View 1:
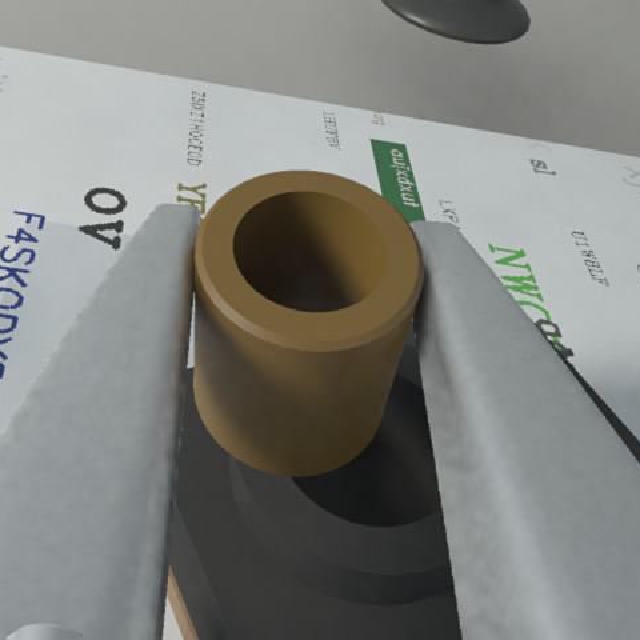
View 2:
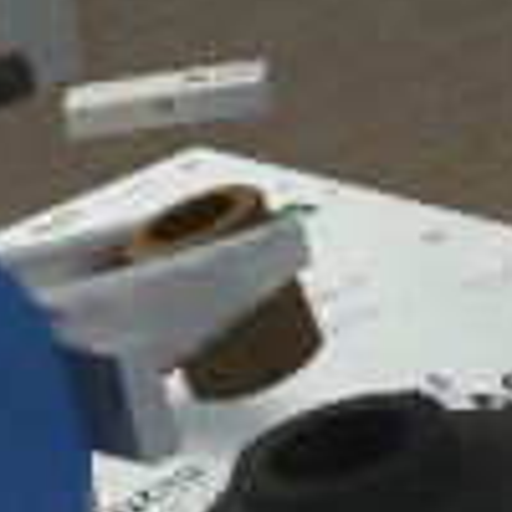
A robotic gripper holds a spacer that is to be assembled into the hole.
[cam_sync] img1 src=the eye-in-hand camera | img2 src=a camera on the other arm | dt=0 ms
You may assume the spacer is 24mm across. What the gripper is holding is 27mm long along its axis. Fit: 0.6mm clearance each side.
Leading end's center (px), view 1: [288, 384]
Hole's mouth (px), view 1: [367, 439]
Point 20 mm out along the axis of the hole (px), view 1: [391, 347]
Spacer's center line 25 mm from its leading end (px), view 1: [307, 262]
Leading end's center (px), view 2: [256, 362]
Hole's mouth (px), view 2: [339, 443]
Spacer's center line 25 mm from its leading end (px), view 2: [197, 231]
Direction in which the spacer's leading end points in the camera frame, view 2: [0.34, 0.84, 0.43]
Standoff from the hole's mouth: 14.6 mm
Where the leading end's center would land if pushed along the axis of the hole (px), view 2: [281, 440]
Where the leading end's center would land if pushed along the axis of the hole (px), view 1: [278, 450]
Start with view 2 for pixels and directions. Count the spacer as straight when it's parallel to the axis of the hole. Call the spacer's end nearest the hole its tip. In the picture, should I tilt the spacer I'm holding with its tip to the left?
Yes
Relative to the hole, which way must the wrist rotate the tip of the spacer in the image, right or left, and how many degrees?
Left, 5 degrees
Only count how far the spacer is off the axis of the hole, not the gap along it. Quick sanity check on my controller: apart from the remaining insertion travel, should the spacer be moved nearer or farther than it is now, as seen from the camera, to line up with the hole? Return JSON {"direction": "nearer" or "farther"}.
{"direction": "nearer"}
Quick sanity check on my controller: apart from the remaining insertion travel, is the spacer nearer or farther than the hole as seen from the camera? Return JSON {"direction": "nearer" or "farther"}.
{"direction": "farther"}
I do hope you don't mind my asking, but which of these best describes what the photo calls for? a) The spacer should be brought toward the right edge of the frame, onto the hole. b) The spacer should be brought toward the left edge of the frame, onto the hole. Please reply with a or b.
a
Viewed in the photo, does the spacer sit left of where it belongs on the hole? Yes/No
Yes
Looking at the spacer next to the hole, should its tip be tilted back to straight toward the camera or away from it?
Its tip should be tilted back toward the camera.
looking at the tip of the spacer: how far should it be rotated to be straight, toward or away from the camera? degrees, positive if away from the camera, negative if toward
-3°
